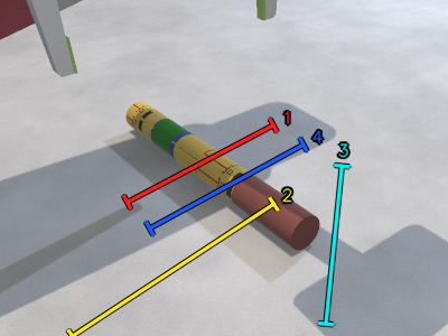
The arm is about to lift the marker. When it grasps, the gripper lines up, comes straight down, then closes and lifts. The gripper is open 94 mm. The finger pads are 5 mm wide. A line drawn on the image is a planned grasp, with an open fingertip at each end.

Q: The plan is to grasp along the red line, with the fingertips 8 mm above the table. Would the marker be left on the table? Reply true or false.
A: false
